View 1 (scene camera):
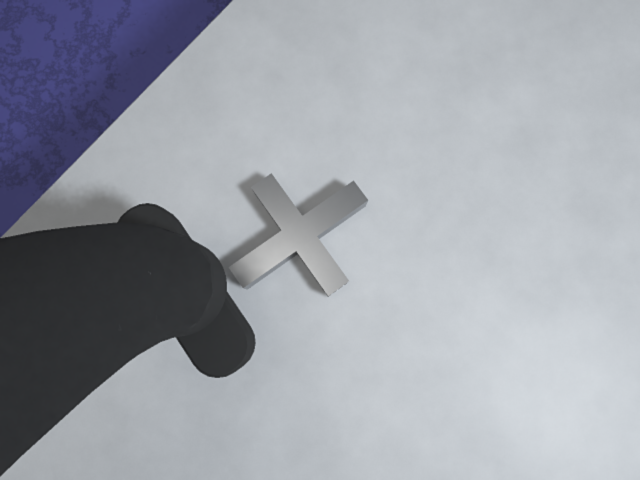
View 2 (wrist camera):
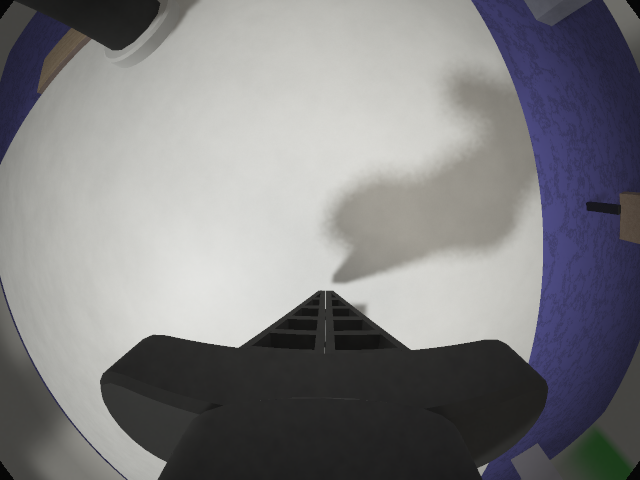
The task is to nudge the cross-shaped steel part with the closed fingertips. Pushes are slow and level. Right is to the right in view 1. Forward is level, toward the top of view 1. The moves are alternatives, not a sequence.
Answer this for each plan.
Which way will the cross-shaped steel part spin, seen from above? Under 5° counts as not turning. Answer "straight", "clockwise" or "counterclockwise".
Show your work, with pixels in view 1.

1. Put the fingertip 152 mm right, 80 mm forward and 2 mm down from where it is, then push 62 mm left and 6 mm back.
Center of mass: (299, 235)
Path: (374, 212) to (312, 218)
Looking along the push, its line passes 16 mm right of the center of mass.
Pushing on the right turns it counterclockwise.
Answer: counterclockwise

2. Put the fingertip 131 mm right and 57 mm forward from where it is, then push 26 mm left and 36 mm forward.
Center of mass: (299, 235)
Path: (354, 235) to (327, 199)
Looking along the push, its line passes 43 mm right of the center of mass.
Pushing on the right turns it counterclockwise.
Answer: counterclockwise

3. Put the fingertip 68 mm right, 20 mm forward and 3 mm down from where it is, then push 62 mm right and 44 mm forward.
Center of mass: (299, 235)
Path: (288, 273) to (352, 228)
Looking along the push, its line passes 24 mm right of the center of mass.
Pushing on the right turns it counterclockwise.
Answer: counterclockwise
